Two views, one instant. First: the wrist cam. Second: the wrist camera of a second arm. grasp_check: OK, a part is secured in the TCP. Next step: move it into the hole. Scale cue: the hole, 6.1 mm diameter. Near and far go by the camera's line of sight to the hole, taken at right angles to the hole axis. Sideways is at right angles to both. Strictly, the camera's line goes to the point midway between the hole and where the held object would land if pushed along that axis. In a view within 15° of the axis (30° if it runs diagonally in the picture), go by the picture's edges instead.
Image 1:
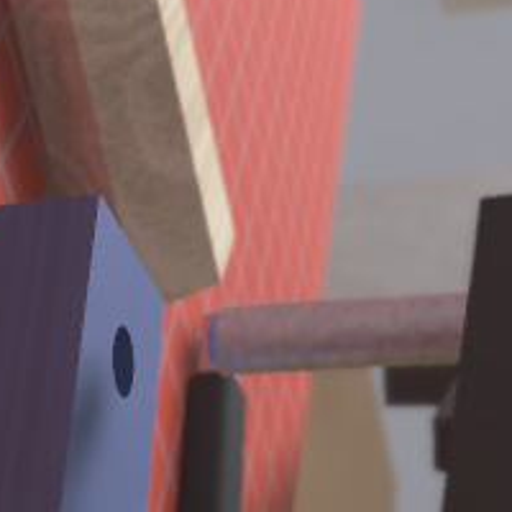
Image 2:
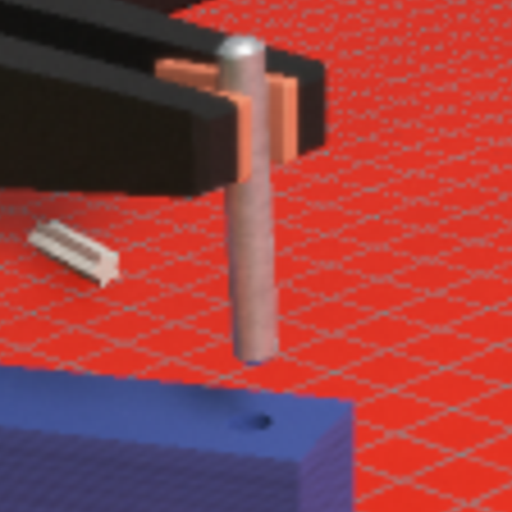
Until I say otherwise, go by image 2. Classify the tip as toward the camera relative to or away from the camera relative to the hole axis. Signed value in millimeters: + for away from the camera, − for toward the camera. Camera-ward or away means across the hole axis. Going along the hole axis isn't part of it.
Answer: 0.8
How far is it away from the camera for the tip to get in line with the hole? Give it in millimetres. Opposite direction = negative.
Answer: -0.8
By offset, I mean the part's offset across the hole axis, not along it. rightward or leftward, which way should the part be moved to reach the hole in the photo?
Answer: leftward
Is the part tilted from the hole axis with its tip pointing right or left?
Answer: Right
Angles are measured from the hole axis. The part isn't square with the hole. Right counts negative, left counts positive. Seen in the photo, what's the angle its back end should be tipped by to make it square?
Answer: -2°
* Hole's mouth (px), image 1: (123, 361)
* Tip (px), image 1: (211, 341)
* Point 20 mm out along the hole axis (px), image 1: (340, 339)
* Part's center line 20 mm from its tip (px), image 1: (434, 327)
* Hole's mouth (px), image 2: (249, 422)
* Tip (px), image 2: (255, 359)
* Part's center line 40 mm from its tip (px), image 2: (240, 57)
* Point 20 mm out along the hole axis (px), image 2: (248, 278)
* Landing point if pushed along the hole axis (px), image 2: (256, 419)
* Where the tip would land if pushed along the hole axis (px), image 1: (120, 350)
